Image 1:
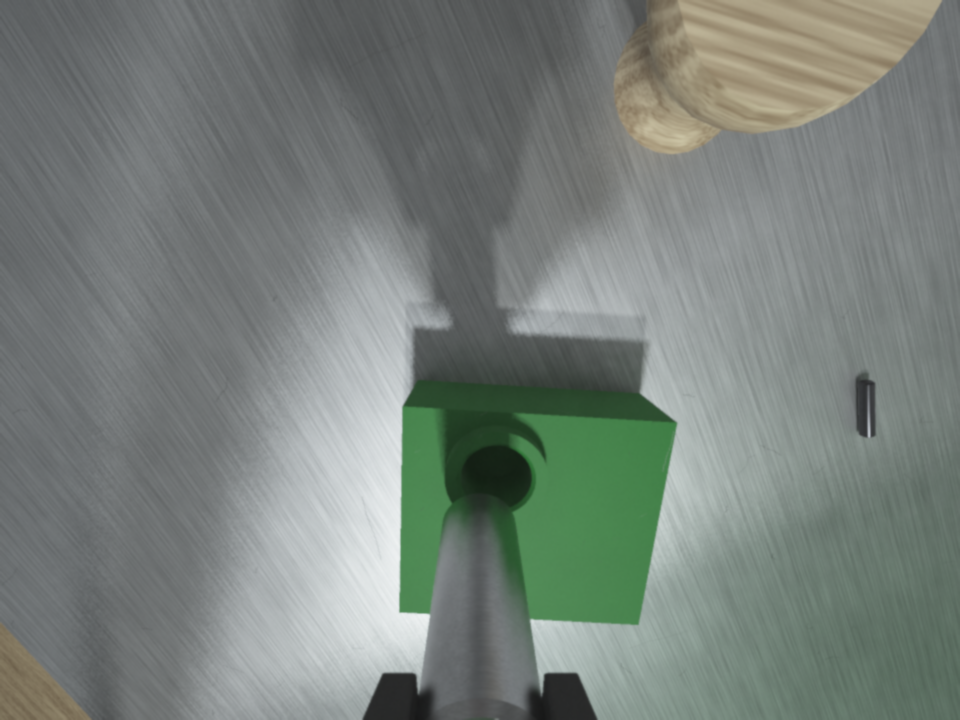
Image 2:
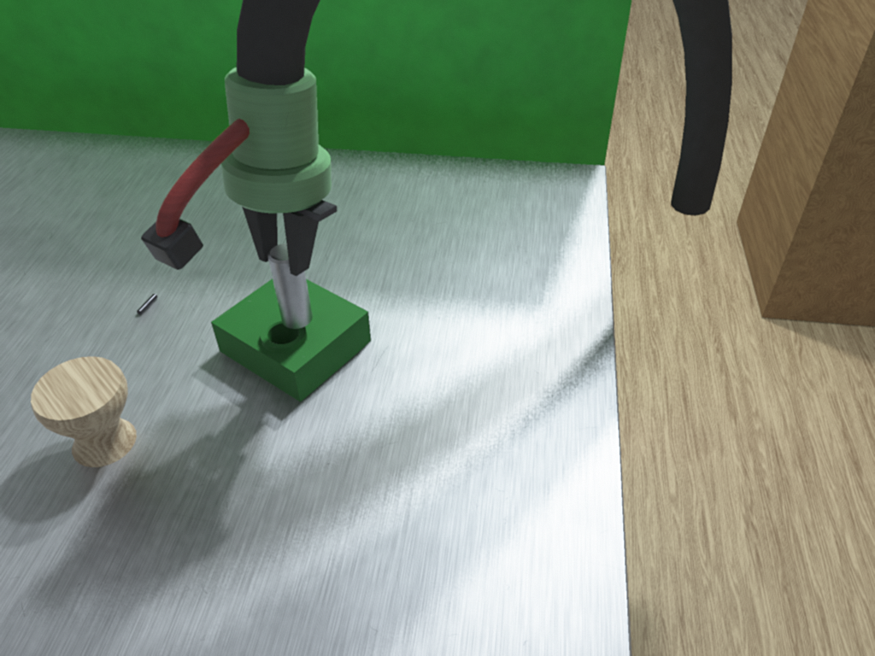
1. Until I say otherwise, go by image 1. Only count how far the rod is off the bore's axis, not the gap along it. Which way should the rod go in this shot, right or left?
It should go right.
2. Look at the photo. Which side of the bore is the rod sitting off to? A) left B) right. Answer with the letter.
A
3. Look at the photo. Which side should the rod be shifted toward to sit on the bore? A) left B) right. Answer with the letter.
B
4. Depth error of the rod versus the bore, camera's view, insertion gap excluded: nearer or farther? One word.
farther
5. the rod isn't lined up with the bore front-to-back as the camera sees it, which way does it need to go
forward, toward the camera
